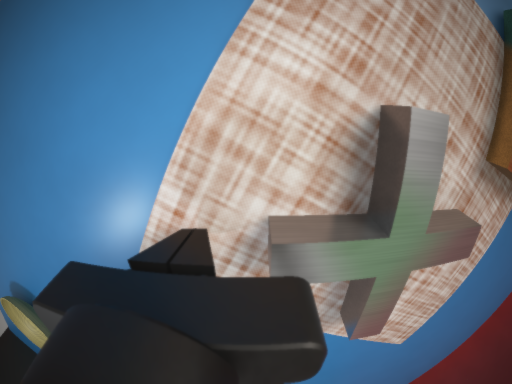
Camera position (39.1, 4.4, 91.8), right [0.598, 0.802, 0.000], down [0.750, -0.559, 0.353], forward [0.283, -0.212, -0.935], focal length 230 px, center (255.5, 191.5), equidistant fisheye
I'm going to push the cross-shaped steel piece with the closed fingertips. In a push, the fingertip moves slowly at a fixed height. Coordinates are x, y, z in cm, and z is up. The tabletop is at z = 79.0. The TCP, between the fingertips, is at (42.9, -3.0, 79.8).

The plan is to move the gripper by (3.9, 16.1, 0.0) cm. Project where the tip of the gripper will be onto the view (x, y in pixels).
(434, 141)

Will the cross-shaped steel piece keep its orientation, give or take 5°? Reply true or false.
false
